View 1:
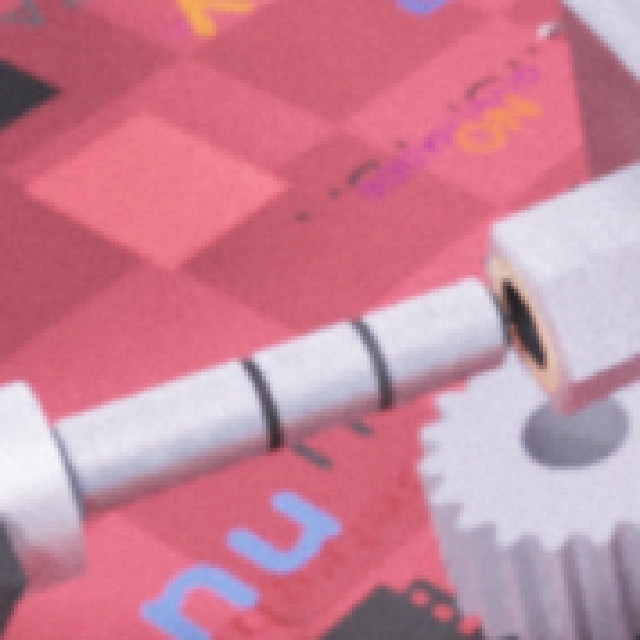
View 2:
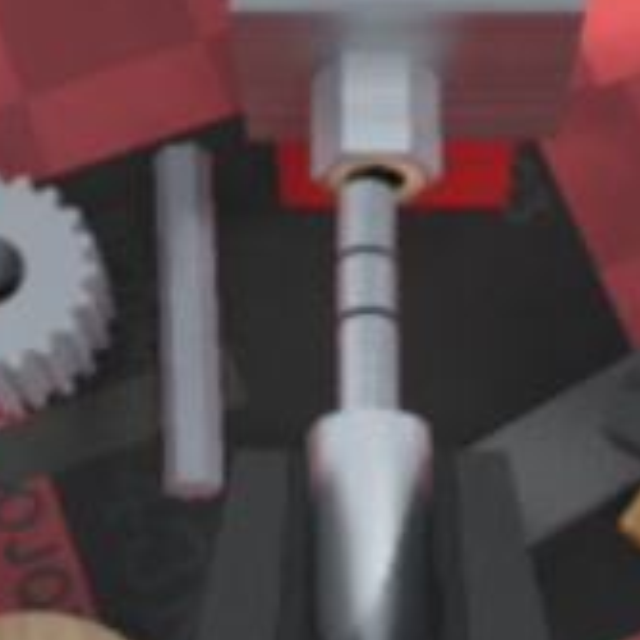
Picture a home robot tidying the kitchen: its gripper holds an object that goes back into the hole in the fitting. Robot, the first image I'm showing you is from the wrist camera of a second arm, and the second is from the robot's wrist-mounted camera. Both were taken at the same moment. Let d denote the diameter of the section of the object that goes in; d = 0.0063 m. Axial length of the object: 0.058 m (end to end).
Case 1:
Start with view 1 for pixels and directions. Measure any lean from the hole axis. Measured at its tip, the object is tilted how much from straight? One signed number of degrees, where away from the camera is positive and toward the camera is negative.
+5.1°

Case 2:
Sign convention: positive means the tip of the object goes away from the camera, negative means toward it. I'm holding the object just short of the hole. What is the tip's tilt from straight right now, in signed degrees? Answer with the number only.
5.1

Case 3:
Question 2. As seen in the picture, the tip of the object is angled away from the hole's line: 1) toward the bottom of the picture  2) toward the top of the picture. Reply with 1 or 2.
1

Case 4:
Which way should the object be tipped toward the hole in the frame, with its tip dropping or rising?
rising

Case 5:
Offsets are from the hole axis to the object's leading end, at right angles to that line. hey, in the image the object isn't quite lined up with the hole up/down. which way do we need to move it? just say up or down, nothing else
down

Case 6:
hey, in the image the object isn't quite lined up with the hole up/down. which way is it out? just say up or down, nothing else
up
